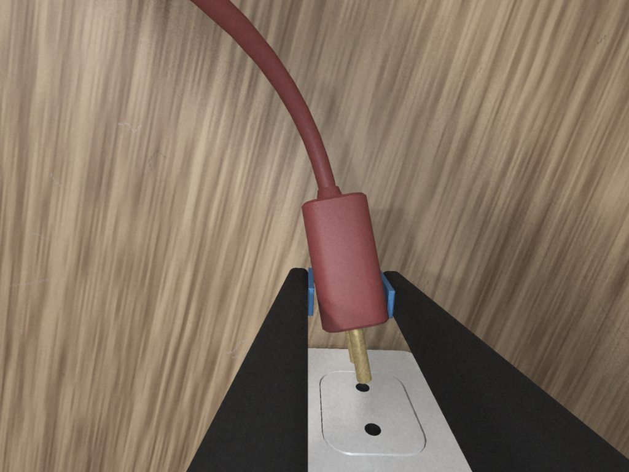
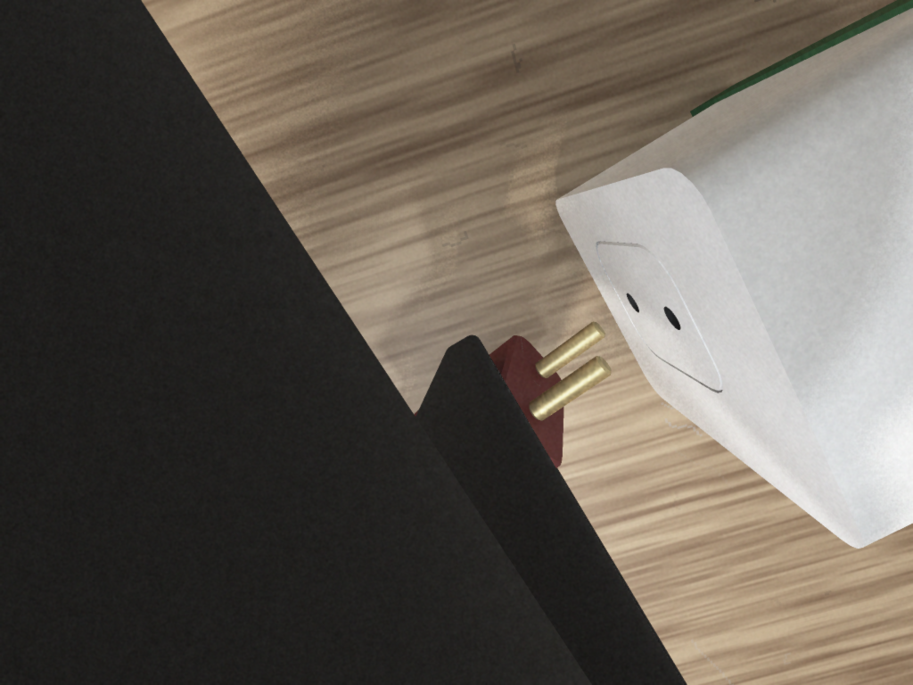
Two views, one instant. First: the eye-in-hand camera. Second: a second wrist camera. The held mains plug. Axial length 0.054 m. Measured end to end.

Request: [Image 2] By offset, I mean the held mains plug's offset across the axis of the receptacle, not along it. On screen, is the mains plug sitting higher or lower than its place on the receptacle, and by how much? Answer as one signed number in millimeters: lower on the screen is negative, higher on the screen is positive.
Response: -1.3 mm
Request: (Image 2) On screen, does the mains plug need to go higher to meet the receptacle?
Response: Yes
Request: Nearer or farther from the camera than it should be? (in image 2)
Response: farther
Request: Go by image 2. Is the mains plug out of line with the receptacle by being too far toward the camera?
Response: No
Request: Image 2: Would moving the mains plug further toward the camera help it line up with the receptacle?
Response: Yes
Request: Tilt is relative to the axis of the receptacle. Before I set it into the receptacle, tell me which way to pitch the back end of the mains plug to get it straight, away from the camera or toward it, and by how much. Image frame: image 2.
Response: Toward the camera by 19.4°
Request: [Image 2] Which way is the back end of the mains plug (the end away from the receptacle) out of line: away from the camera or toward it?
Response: Away from the camera
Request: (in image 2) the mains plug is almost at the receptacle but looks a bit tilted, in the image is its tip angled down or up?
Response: its tip is angled up.
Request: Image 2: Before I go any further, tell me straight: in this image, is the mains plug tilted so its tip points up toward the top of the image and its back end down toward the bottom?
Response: Yes
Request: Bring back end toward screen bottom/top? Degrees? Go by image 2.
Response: Toward screen top, 5.7°
